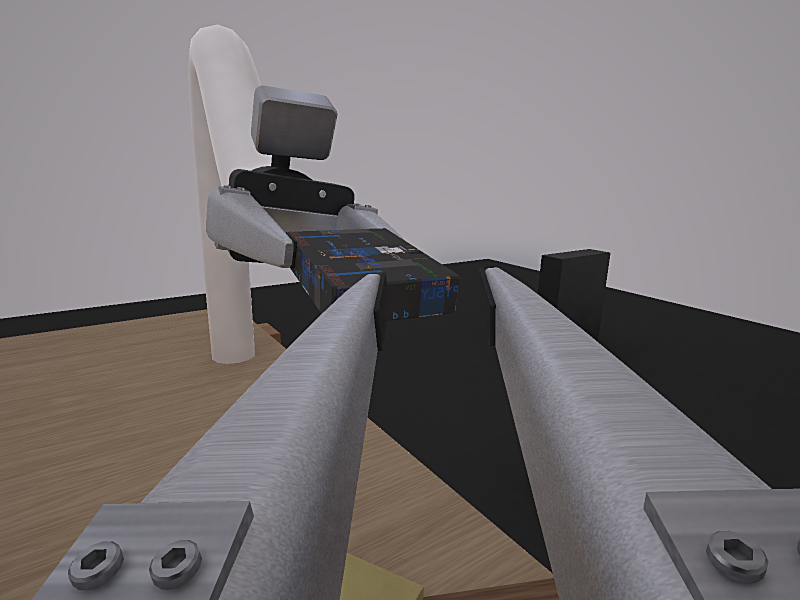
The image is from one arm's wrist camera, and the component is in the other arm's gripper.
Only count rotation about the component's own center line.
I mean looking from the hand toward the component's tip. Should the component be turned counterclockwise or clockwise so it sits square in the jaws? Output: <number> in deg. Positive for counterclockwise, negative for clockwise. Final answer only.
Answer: 8
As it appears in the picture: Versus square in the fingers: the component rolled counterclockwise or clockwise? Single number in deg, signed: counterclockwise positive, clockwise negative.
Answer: 8
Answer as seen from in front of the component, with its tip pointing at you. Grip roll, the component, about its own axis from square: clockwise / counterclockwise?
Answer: Counterclockwise
